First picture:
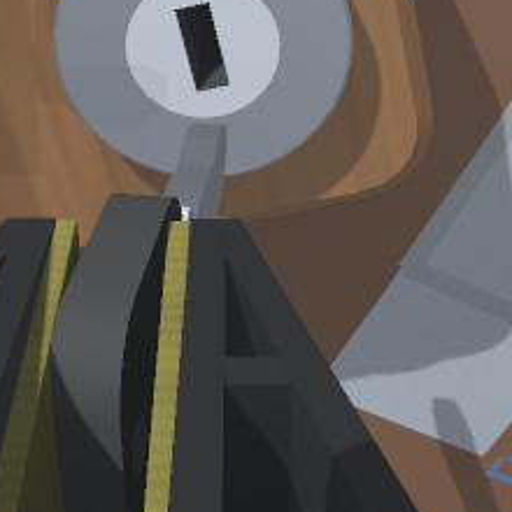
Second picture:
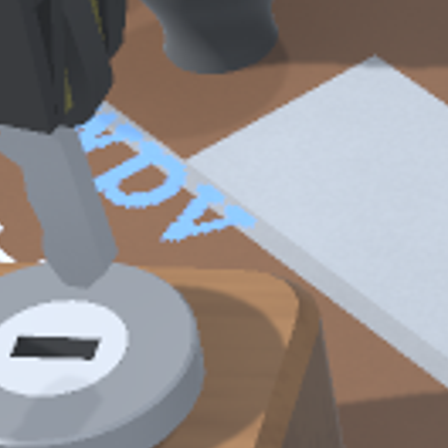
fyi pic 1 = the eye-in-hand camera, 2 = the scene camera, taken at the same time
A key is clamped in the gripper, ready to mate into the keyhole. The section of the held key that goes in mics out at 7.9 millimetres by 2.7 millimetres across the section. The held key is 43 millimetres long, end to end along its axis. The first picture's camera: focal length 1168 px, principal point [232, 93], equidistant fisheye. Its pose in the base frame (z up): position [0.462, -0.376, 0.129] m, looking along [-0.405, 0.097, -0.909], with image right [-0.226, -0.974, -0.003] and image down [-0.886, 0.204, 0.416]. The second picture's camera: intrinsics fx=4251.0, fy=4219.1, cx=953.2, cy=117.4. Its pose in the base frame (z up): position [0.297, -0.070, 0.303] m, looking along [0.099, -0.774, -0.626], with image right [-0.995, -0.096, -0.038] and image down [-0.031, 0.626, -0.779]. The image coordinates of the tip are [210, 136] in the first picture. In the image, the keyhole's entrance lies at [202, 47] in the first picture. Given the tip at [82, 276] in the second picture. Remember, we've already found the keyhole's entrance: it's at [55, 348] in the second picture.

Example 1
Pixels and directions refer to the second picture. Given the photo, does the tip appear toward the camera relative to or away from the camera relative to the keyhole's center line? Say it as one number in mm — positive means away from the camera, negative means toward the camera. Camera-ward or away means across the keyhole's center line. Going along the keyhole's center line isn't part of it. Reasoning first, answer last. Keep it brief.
The second picture: tip at [82, 276], keyhole at [55, 348]
The first picture: tip at [210, 136], keyhole at [202, 47]
Let g be the gap along the axis, d the offset away from the second picture's camera, and s the offset to the right in the second picture
s ≈ 3.9 mm
In the second picture it looks 6.1 mm out along the axis: 0.76 g + 0.64 d = 6.1
In the first picture it looks 7.4 mm out along the axis: 0.38 g - 0.6 d + 0.71 s = 7.4
Solving: g = 9.5 mm, d = -1.7 mm
Final answer: -1.7
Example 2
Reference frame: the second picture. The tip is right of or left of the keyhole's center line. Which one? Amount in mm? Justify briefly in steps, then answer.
Tip at [82, 276], keyhole at [55, 348]
Gap along the axis ≈ 9.5 mm
Pushed straight in, it lands at [98, 350]
Its miss has a component of 41.2 px right
Scale that way ≈ 10.6 px/mm
Offset = 41.2 / 10.6 = 3.9 mm
Final answer: 3.9 mm right
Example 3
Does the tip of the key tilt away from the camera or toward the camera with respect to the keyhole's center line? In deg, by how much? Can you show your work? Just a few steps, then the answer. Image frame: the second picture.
If it were straight, the key would be seen about 51° from end-on
It's seen about 45° from end-on
Its back end leans 51 - 45 = 6° toward the camera, so its tip points away from the camera
Final answer: 6° away
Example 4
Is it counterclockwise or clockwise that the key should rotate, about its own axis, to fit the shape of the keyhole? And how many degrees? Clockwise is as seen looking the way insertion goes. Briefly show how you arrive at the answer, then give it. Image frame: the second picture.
Across its tip, its midline runs from [70, 274] to [93, 278]
Matched to the keyhole, that would run from [69, 276] to [94, 276]
So it's rolled about 13° clockwise
Final answer: 13° counterclockwise
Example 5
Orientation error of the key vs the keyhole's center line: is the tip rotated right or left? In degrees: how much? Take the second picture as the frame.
5° right
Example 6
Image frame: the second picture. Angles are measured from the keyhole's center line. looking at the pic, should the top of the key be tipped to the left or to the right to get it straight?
right
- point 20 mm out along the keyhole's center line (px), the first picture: [195, 150]
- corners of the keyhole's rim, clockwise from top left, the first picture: [174, 9], [208, 2], [229, 85], [196, 92]
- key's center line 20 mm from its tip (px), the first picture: [167, 264]
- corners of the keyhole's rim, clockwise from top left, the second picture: [18, 335], [101, 338], [93, 360], [9, 357]
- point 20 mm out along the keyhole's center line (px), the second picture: [19, 189]
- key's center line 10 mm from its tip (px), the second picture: [57, 205]
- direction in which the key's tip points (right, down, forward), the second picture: [0.09, 0.70, 0.71]
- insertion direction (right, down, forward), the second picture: [0.04, 0.78, 0.63]
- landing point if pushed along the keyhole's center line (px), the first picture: [212, 90]
